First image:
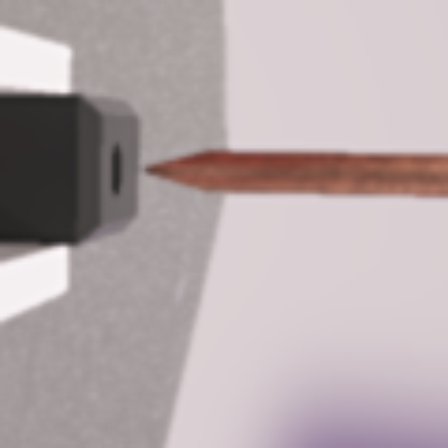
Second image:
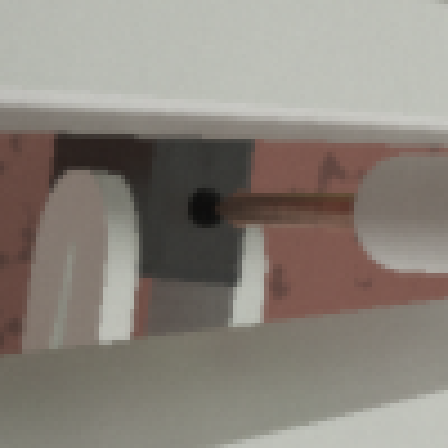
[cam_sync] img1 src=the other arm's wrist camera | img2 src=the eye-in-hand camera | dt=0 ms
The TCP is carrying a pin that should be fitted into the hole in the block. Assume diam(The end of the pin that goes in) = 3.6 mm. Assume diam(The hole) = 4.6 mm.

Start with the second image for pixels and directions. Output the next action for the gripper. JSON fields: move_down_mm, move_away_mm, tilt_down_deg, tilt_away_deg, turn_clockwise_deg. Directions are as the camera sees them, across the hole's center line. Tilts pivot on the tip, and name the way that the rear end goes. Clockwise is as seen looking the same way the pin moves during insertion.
{"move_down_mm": 0.0, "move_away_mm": 0.0, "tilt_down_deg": 0, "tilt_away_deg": 0, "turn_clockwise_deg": 0}

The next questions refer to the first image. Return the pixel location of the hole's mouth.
(116, 169)

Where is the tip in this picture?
(145, 170)

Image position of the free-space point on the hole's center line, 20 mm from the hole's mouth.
(350, 173)

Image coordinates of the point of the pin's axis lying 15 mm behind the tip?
(320, 173)

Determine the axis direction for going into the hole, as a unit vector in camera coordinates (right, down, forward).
[-0.96, -0.02, 0.27]

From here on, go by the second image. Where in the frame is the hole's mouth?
(206, 207)

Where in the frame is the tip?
(216, 208)

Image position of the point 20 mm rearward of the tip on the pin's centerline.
(307, 210)

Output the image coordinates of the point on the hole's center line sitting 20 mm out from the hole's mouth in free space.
(294, 210)

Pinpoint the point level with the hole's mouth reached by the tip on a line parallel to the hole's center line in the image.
(206, 207)

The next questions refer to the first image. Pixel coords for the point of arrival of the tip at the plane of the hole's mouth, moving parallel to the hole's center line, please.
(116, 169)
